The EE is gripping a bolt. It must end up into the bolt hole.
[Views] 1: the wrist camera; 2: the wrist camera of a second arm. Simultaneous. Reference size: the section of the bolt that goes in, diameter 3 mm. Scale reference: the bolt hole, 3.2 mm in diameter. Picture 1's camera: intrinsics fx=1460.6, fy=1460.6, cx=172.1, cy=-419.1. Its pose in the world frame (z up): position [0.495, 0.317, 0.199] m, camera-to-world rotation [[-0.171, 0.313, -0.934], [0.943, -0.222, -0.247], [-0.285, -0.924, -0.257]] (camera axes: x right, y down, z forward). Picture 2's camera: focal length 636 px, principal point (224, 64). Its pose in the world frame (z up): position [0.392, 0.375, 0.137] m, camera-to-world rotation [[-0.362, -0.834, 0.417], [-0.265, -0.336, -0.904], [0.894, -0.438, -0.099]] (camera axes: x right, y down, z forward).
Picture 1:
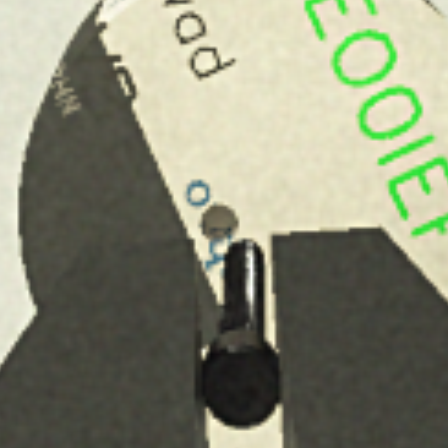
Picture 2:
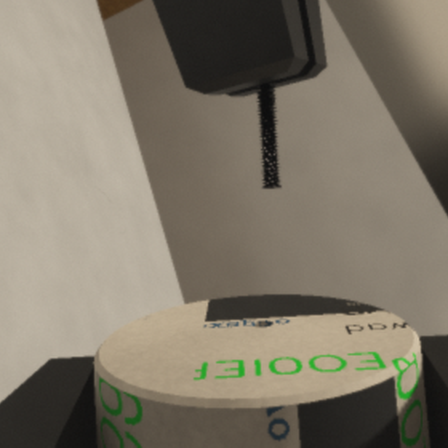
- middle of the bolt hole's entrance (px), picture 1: (219, 224)
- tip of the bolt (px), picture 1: (244, 259)
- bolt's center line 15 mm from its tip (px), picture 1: (242, 345)
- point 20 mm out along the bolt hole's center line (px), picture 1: (223, 316)
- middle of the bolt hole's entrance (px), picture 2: (262, 323)
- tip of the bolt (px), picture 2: (271, 188)
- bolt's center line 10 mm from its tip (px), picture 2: (267, 117)
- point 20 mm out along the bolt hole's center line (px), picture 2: (252, 183)
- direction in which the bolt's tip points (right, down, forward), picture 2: [0.05, 0.99, -0.15]
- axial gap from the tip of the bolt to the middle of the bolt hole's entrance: 19.4 mm
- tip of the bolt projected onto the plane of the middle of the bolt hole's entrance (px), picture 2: (282, 329)
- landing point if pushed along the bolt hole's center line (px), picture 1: (237, 179)
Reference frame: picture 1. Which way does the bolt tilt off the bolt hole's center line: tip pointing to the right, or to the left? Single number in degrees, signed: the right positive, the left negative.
+2
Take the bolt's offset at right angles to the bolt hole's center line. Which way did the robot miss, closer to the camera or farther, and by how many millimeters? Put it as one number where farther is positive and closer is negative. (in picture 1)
-3.5 mm
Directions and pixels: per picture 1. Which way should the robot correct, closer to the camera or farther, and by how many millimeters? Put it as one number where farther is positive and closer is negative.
+3.5 mm
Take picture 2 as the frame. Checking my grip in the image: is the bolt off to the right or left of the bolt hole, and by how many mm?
Right, 2.7 mm
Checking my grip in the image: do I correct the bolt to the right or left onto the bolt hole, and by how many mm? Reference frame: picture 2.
Left, 2.7 mm
